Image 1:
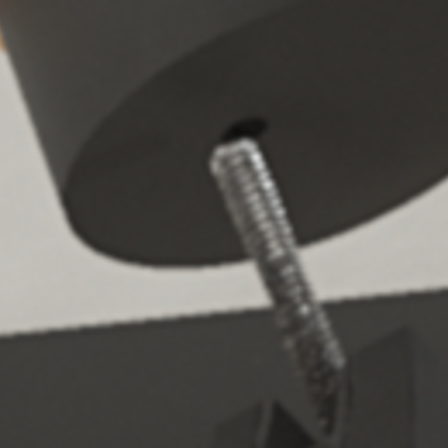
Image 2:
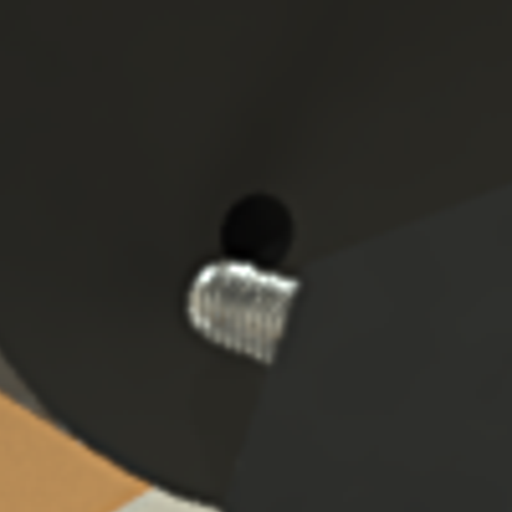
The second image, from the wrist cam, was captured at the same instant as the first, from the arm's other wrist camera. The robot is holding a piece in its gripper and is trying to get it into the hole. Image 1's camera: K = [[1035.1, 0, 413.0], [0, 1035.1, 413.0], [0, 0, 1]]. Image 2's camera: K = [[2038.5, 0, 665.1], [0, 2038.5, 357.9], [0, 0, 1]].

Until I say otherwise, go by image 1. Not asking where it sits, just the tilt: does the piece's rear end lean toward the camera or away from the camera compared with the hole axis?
Away
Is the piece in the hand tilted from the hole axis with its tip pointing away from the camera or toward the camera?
Toward
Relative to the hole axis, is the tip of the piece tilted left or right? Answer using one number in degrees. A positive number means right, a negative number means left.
-1
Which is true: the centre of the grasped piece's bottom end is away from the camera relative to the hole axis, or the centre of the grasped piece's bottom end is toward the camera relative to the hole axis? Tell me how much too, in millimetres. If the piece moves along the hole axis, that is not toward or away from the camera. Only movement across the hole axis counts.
Toward, 6.2 mm
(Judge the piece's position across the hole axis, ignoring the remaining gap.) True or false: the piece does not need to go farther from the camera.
False
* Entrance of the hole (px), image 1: x=244, y=131
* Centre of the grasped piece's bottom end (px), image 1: x=232, y=152
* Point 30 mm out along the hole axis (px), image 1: x=326, y=339
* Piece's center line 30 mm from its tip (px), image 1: x=323, y=374
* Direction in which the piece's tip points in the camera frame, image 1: [-0.39, -0.91, 0.12]
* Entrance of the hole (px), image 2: x=257, y=233
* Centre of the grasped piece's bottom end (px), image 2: x=223, y=301
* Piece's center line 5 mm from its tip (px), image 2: x=257, y=313
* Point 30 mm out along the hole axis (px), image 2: x=471, y=316
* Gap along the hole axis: 5.2 mm
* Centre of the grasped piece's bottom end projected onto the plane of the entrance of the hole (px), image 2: x=191, y=286
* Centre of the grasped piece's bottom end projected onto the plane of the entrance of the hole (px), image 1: x=217, y=116
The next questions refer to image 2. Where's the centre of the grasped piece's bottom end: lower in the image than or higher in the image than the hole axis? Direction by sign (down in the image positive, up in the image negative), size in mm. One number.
5.7
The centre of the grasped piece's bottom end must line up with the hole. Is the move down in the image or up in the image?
Up
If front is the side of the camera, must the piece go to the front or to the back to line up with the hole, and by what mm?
To the back, 3.4 mm.
